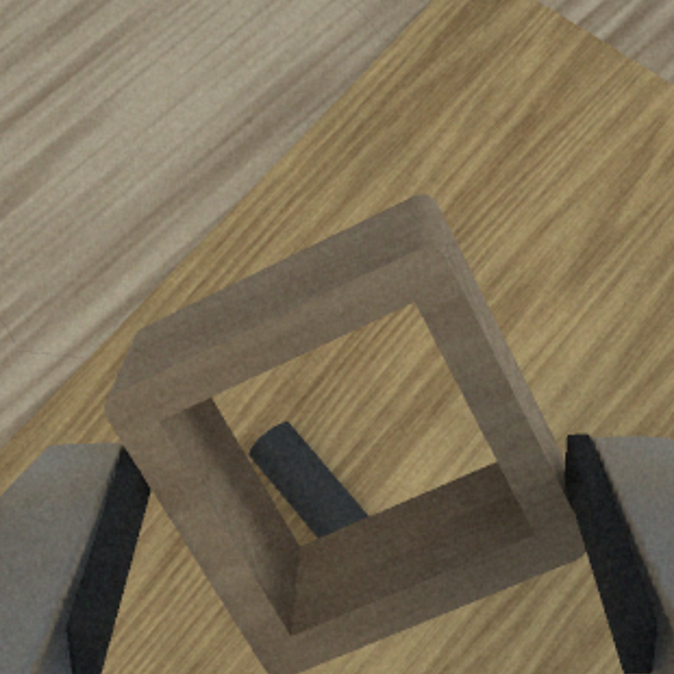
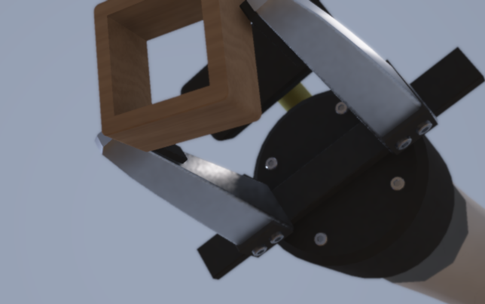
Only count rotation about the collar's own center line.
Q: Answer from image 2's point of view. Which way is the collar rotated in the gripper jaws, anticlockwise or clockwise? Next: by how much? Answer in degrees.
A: 26° clockwise

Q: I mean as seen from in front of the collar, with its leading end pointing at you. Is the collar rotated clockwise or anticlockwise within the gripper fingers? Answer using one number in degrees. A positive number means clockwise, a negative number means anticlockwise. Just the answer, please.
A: 26

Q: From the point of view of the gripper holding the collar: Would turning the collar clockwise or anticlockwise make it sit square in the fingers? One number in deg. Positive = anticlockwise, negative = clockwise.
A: -26
